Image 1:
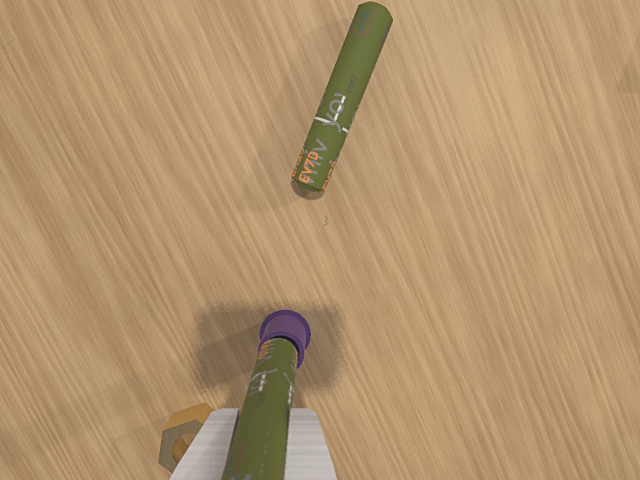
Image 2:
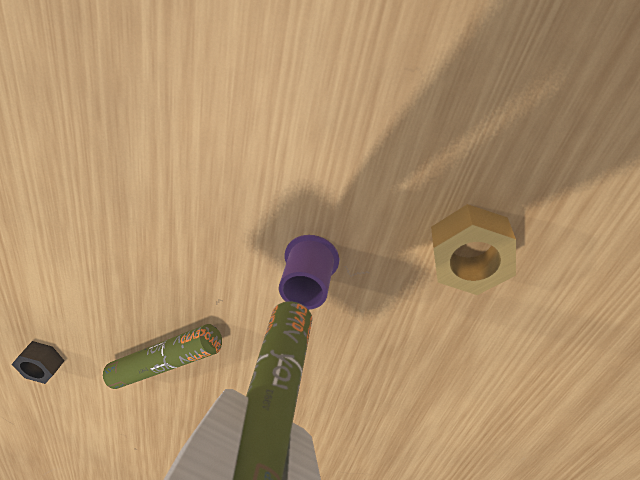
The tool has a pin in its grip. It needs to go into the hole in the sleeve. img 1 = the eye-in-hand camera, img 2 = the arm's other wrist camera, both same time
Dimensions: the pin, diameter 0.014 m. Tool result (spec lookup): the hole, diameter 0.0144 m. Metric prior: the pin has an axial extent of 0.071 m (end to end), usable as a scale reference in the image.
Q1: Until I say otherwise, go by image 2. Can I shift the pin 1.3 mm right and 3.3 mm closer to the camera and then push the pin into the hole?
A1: Not yet. Swing the pin's rear end 3 degrees farther from the camera, pivoting on its leading end. Then make that move, and guide it straight in.
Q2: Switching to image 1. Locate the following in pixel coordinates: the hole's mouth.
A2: (281, 353)
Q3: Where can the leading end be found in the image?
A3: (278, 353)
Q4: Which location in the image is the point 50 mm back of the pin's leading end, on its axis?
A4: (260, 445)
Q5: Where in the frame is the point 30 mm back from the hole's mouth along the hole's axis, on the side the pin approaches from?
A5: (272, 392)
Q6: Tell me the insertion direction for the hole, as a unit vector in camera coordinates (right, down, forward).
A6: [0.00, -0.15, 0.99]
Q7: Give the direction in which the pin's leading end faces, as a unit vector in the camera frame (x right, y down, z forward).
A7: [0.00, -0.20, 0.98]
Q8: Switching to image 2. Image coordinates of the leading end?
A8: (293, 313)
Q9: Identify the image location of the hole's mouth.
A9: (302, 291)
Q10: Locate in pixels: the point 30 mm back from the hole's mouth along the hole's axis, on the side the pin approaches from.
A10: (285, 357)
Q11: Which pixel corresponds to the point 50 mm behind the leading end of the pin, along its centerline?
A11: (259, 446)
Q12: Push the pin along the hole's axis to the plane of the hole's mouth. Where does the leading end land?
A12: (297, 297)
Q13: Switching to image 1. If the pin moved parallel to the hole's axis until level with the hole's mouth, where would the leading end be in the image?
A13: (280, 344)
